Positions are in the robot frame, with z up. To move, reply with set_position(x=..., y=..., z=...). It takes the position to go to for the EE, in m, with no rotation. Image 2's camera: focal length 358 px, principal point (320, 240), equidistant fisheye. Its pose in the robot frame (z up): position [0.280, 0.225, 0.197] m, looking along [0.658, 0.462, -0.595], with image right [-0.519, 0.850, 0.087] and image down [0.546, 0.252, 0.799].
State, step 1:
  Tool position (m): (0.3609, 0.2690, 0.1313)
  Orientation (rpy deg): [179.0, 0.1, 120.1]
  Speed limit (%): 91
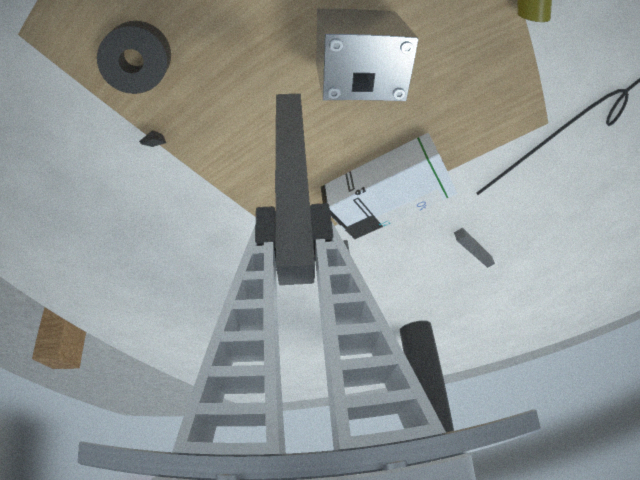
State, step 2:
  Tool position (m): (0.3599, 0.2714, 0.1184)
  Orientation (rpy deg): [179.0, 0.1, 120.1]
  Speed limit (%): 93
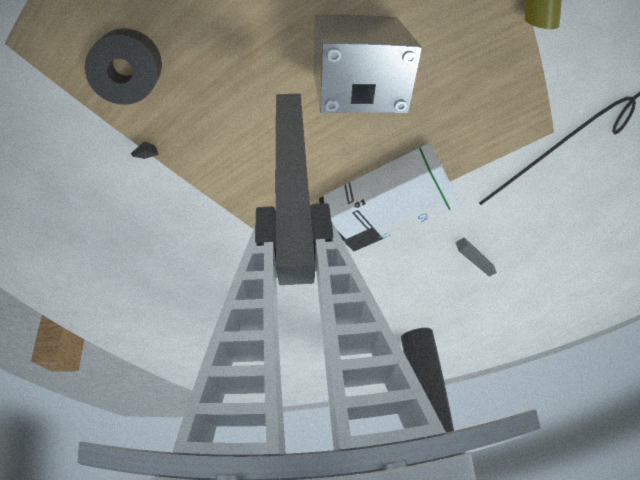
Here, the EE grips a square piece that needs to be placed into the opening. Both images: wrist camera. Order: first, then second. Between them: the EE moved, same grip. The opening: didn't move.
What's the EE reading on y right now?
0.2714
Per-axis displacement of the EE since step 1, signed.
(-0.0010, 0.0024, -0.0129)
